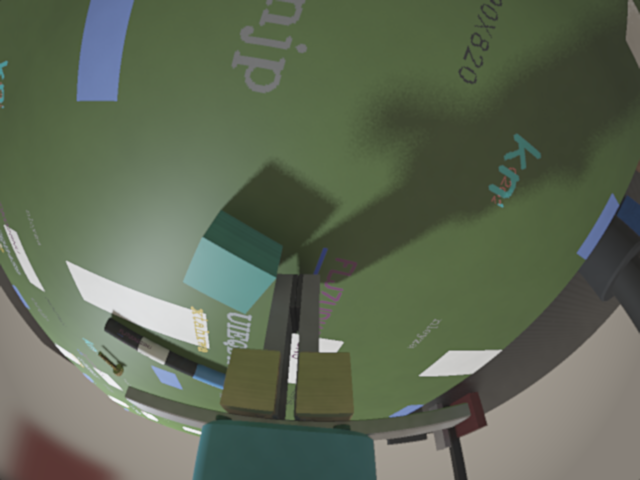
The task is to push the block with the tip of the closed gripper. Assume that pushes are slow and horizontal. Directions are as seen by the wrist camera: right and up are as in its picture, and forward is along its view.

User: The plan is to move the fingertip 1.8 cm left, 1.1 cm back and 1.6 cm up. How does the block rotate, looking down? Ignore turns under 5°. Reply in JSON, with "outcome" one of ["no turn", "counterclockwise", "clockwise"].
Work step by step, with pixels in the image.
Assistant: The push goes from (299, 288) to (260, 260).
In the image, it goes mostly left.
The center of mass is at (231, 264). Projected to the push's height, it's at (233, 259).
The push's line passes above the center of mass.
Pushing left, above the center of mass, turns it counterclockwise.
Answer: {"outcome": "counterclockwise"}

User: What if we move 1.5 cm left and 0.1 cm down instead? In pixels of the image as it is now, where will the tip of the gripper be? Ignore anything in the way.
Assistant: (271, 289)

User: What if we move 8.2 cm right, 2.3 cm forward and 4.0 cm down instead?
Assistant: (423, 336)
